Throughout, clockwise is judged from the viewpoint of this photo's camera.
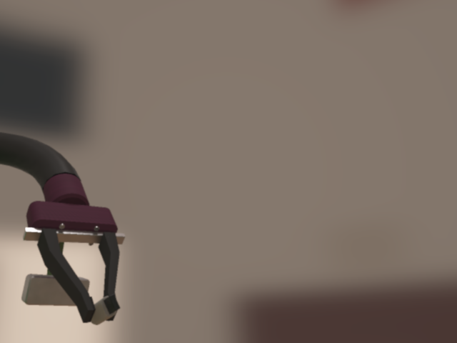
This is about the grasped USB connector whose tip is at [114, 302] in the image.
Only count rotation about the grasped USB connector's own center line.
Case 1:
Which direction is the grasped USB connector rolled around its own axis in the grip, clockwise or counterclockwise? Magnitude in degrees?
22° counterclockwise
